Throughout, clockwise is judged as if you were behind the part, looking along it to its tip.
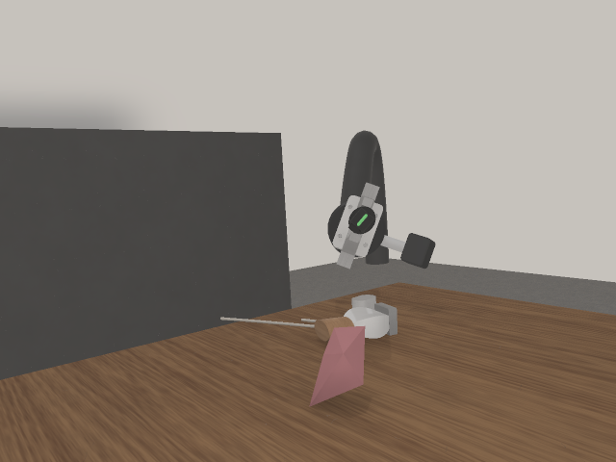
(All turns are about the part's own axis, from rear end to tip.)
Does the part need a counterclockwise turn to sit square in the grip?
no

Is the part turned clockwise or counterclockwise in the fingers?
counterclockwise
